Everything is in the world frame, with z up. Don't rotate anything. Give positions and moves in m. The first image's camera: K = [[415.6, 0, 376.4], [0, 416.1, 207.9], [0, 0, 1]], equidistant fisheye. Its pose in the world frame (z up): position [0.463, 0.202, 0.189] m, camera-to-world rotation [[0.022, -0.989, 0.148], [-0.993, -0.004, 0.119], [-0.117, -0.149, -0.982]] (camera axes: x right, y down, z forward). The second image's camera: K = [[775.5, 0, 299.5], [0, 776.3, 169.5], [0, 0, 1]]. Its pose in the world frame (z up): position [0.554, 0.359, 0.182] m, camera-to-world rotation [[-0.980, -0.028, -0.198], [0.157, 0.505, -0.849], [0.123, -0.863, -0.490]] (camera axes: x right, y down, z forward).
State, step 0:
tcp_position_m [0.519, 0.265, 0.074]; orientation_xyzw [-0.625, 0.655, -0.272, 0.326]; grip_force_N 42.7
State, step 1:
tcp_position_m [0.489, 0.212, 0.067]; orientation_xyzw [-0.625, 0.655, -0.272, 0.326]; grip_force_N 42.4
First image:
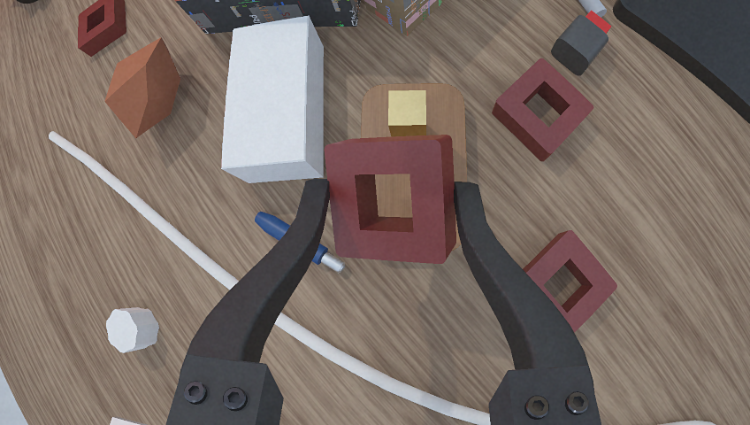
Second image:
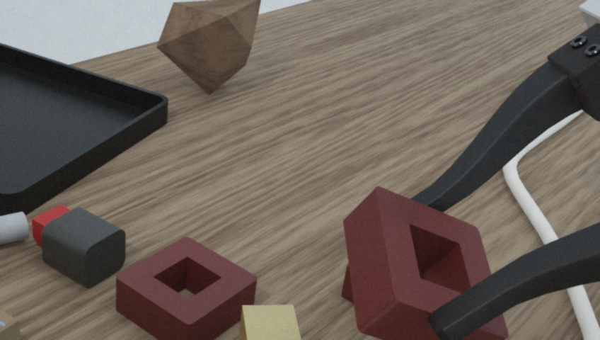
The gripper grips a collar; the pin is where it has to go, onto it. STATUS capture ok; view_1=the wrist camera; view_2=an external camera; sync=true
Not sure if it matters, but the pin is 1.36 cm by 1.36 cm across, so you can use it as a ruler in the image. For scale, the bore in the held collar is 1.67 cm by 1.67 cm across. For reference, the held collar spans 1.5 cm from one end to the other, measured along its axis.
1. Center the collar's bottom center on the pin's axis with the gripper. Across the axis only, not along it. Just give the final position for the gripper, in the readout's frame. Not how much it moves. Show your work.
Now at [0.489, 0.212, 0.067]
Move by [0.033, -0.001, 0.000]
x: 0.489 + 0.033 = 0.522
y: 0.212 - 0.001 = 0.211
z: 0.067 + 0.000 = 0.067
So: [0.522, 0.211, 0.067]
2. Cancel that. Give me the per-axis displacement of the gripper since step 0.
[-0.030, -0.053, -0.007]
